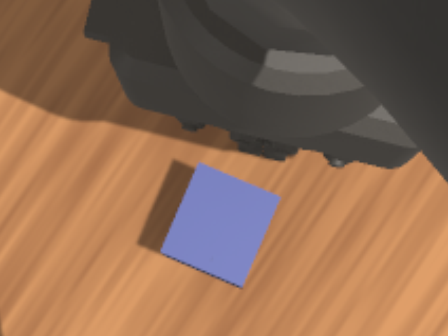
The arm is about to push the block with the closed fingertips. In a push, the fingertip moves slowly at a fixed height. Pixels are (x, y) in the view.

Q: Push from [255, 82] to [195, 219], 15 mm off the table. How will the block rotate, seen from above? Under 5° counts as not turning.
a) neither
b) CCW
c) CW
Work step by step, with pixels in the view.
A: In the view, it goes mostly down.
The center of mass is at [220, 227].
The push's line passes left of the center of mass.
Pushing down, left of the center of mass, turns it counterclockwise.
Answer: b
